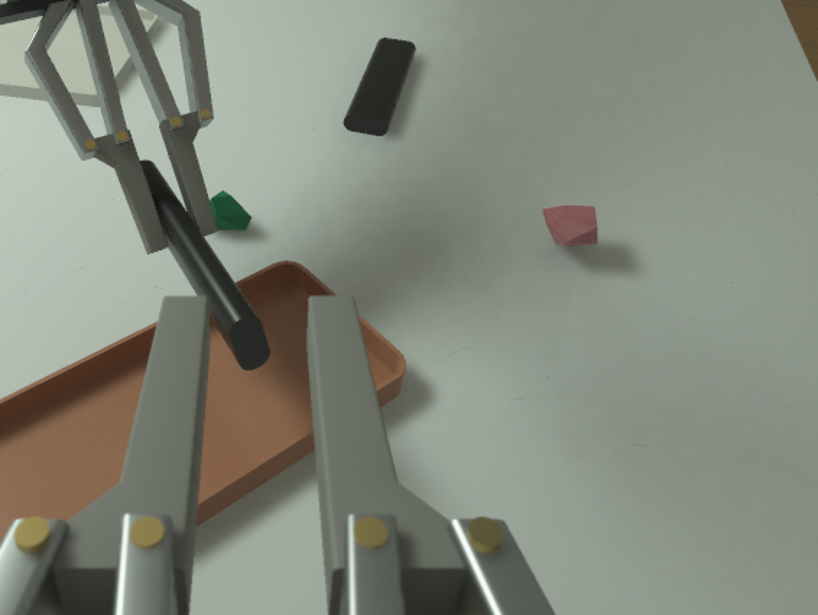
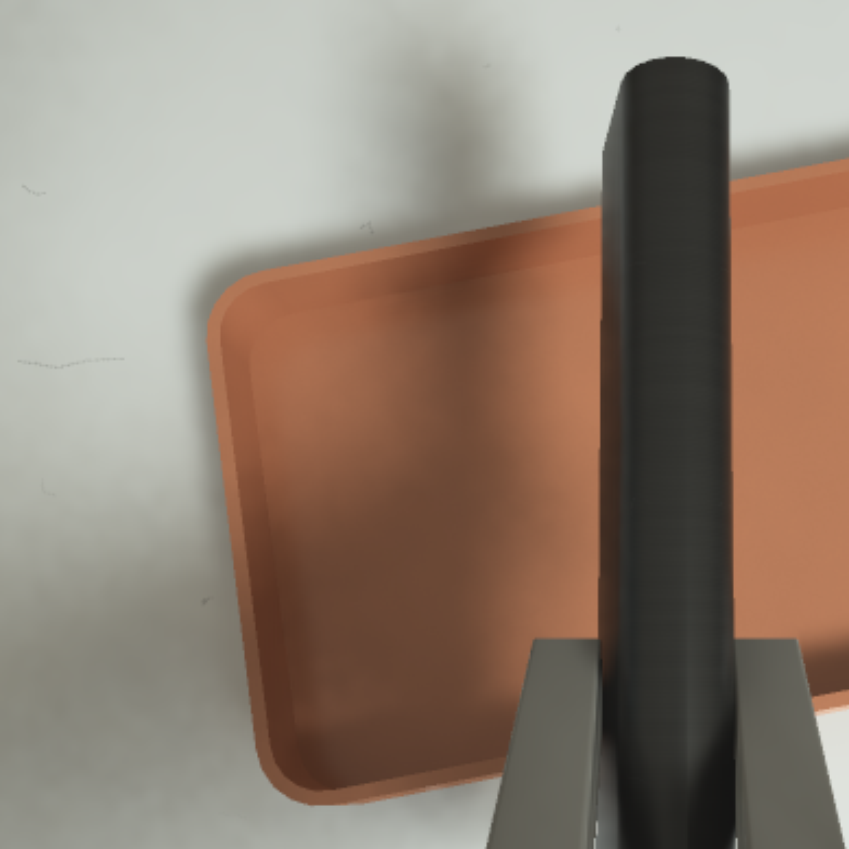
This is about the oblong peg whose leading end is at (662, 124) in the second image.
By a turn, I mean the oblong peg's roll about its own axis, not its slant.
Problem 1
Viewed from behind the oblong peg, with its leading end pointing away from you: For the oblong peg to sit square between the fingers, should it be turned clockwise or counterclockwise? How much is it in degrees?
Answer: Counterclockwise, 10°
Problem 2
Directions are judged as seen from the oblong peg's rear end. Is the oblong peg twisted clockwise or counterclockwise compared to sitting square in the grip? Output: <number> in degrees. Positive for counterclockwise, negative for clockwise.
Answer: -10
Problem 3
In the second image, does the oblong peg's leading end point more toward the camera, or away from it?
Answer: Away
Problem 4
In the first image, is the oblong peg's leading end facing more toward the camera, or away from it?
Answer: Toward
